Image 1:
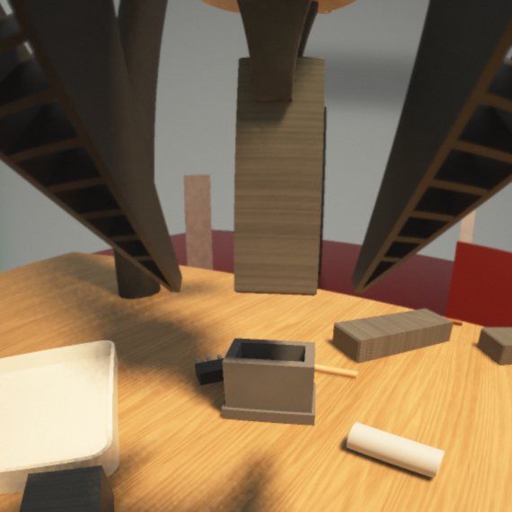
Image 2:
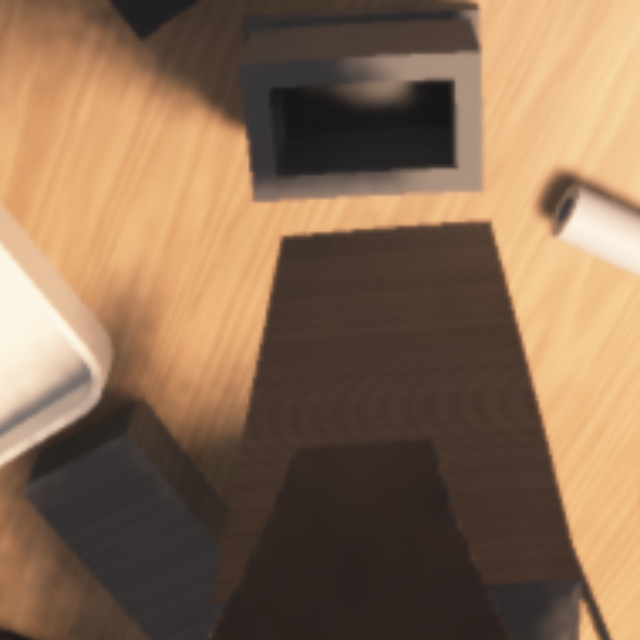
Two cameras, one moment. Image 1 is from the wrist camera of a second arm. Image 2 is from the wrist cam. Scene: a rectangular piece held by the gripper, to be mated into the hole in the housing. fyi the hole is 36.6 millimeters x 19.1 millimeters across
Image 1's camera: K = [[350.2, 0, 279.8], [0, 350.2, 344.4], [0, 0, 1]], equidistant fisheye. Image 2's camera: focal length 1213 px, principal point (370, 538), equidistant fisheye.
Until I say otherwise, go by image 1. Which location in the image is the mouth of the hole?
(271, 351)
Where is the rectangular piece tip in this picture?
(276, 290)
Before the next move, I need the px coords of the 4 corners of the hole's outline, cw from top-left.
(241, 342), (305, 345), (304, 361), (234, 357)
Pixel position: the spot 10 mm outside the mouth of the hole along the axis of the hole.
(271, 334)
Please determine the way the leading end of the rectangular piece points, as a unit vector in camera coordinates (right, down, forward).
[-0.03, 0.93, 0.37]
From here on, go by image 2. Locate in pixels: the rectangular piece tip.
(389, 274)
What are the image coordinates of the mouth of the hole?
(364, 128)
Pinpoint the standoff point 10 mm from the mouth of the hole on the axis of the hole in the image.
(363, 144)
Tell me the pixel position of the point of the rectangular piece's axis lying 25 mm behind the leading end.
(391, 332)
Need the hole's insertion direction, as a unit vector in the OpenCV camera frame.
[0.00, -0.62, 0.79]
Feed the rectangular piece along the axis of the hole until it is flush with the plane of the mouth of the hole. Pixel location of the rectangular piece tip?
(387, 192)
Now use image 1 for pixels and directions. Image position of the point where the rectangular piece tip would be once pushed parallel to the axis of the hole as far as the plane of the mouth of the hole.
(275, 364)
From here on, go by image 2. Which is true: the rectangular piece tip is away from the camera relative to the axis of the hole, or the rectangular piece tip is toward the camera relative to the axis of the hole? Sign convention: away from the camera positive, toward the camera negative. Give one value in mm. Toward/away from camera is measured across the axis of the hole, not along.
+14.1
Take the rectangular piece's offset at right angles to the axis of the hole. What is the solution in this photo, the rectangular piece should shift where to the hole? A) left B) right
A
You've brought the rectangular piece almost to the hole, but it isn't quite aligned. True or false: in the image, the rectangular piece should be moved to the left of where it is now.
True
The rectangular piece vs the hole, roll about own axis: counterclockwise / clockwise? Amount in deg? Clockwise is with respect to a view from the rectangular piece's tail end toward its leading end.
2° counterclockwise
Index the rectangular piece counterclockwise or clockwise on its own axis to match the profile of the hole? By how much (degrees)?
2° clockwise
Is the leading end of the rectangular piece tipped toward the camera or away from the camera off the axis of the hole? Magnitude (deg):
4° away
